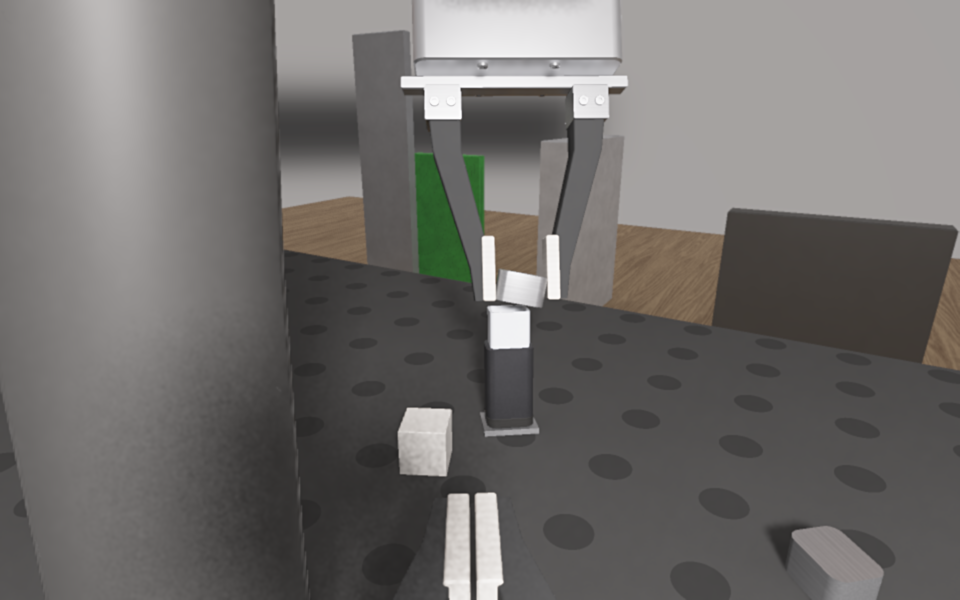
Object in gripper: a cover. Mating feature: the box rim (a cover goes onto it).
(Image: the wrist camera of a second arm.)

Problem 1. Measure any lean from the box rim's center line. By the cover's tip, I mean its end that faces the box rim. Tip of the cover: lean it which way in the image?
Right
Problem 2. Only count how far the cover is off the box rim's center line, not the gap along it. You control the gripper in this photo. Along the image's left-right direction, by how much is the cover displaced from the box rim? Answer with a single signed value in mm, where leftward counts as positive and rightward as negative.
-5 mm
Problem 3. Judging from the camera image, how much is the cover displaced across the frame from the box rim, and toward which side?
5 mm toward the right
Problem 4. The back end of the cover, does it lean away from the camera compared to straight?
Yes
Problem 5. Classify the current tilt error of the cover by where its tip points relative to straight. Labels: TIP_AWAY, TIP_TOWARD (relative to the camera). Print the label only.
TIP_TOWARD
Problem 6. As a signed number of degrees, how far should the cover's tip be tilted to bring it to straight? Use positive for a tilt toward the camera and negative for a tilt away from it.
-8°
